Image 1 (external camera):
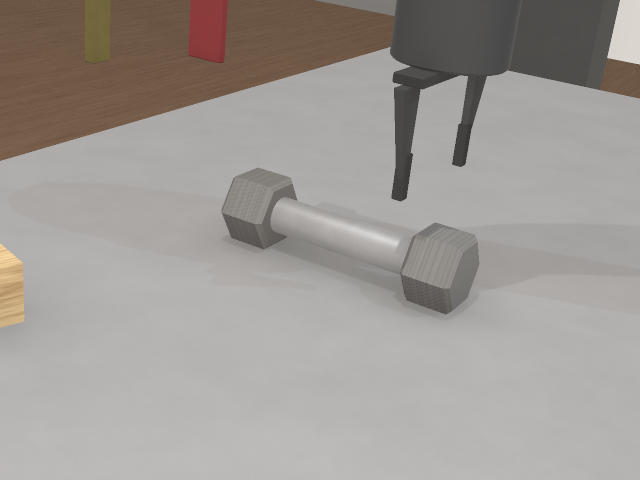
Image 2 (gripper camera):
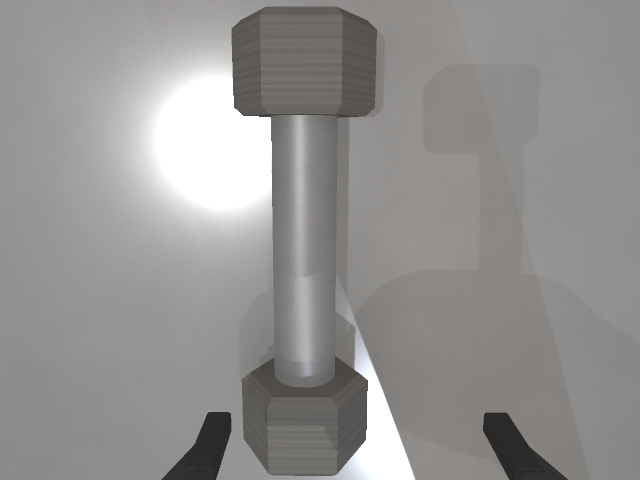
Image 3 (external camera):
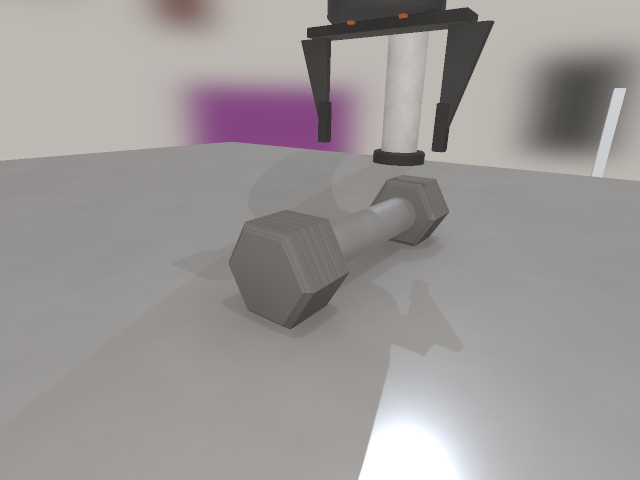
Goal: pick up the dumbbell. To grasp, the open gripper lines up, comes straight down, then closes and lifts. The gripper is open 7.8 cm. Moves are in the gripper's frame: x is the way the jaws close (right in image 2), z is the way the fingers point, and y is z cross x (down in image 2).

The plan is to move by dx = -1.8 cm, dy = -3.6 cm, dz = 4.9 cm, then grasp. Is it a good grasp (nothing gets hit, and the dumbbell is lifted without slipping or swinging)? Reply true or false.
true

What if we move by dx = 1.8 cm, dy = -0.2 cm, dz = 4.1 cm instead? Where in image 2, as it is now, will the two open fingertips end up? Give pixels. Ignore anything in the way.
(296, 358) and (497, 358)
